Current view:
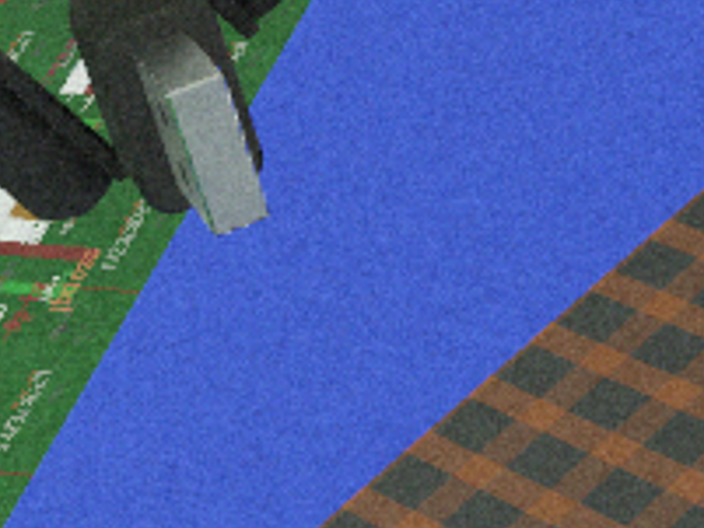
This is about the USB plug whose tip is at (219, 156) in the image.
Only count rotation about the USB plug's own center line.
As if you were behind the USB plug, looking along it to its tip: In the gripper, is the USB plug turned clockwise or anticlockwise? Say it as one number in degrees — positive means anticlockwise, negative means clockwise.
28

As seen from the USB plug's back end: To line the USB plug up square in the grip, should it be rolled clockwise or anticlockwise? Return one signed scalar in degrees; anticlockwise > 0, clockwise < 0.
-28

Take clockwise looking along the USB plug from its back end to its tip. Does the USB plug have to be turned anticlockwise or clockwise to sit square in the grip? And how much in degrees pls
28° clockwise
